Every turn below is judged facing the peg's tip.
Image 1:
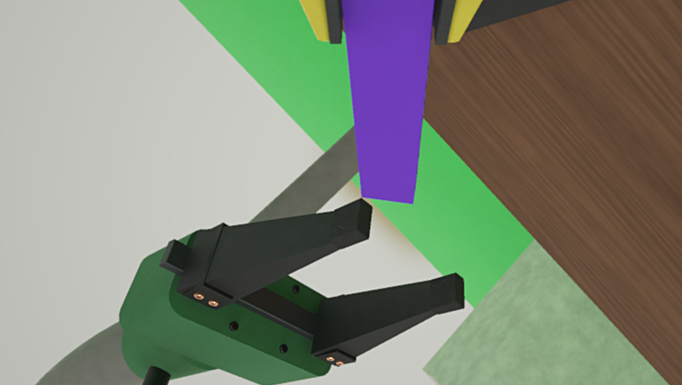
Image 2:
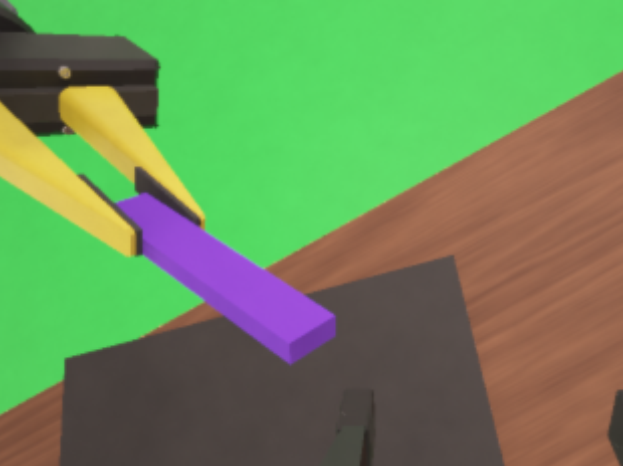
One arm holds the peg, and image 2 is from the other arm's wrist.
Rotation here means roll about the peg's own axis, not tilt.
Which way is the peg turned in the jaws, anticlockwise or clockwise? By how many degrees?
Anticlockwise, 8.8°
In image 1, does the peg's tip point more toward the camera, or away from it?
Away
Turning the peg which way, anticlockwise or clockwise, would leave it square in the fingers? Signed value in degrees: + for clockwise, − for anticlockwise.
8.8
